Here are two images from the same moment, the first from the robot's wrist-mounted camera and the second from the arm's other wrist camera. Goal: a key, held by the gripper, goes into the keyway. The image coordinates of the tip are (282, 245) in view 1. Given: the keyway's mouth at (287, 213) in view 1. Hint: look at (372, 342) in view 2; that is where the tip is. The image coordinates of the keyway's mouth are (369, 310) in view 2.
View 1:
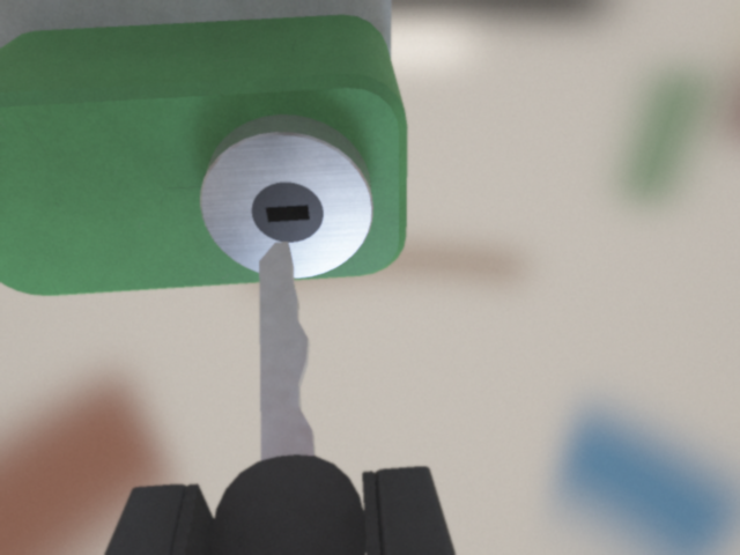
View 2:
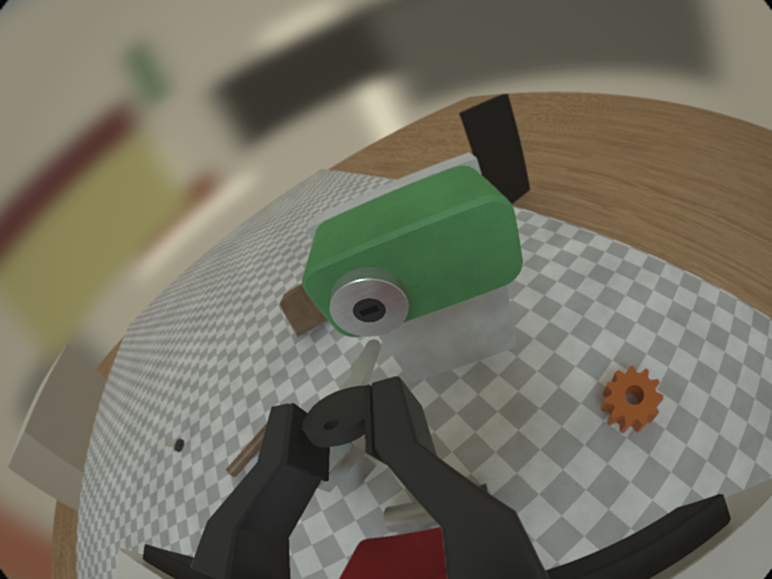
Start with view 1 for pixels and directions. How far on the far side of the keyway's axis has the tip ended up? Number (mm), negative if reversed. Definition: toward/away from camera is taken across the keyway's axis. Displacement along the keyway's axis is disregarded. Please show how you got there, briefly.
View 1: tip at (282, 245), keyway at (287, 213)
View 2: tip at (372, 342), keyway at (369, 310)
Let g be the gap along the axis, d the offset away from view 1's camera, and s the offset to the right in view 1
s ≈ -0.3 mm
In view 1 it looks 5.1 mm out along the axis: 0.55 g + 0.84 d = 5.1
In view 2 it looks 11.6 mm out along the axis: 0.69 g - 0.71 d + 0.15 s = 11.6
Solving: g = 13.8 mm, d = -3.0 mm
So: -3.0
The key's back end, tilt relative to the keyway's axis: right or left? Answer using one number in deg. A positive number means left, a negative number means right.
-7
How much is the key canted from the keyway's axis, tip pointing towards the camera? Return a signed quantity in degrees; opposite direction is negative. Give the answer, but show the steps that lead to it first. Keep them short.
If it were straight, the key would be seen about 37° from end-on
It's seen about 62° from end-on
Its back end leans 62 - 37 = 25° farther from the camera, so its tip points closer to the camera
So: 25
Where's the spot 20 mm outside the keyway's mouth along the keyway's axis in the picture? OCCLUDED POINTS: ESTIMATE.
(280, 285)
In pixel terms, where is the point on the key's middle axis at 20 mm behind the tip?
(286, 369)
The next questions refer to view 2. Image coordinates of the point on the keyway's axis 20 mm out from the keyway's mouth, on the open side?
(370, 350)
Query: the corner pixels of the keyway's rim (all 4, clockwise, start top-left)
(358, 311), (376, 304), (379, 310), (362, 316)
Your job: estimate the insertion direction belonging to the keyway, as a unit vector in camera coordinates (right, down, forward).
[-0.06, -0.63, 0.77]
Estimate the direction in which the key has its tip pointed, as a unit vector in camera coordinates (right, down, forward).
[0.14, -0.26, 0.95]
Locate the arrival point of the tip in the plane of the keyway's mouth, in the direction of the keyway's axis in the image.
(371, 316)
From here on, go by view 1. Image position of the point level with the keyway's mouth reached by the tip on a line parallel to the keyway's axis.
(287, 199)
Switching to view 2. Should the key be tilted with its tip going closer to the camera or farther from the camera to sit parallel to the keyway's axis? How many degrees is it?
24° closer
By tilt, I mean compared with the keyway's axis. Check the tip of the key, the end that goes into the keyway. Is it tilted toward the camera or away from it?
Away from it
